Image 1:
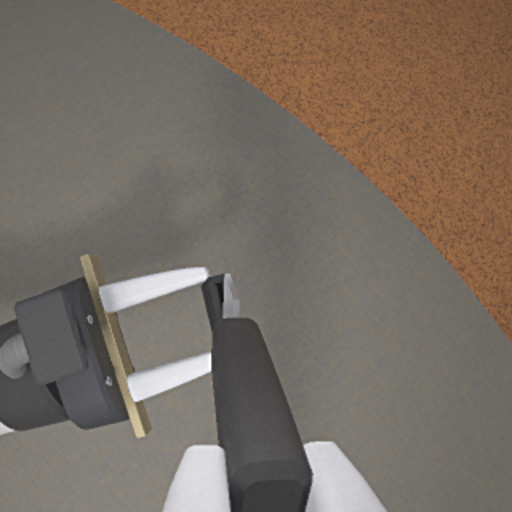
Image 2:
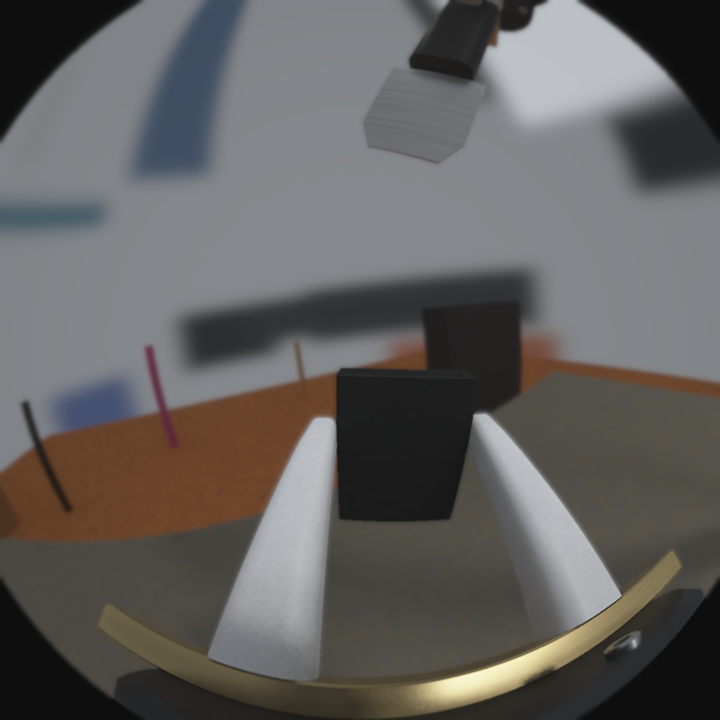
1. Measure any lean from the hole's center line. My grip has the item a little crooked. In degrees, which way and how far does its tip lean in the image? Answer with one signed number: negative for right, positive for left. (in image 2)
21°
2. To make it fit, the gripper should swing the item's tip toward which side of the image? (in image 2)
Right
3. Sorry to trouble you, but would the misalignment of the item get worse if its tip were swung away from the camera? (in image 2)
Yes
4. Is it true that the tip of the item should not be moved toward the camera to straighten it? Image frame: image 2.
No
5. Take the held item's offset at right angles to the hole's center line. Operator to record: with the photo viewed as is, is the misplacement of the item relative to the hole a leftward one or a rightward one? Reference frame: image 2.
Leftward
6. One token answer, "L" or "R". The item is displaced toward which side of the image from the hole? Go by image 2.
L
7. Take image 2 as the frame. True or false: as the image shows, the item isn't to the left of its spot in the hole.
False
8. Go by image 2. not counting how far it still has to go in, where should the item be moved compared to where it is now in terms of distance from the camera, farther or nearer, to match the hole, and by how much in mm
farther, 8 mm
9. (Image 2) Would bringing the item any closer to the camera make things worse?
Yes
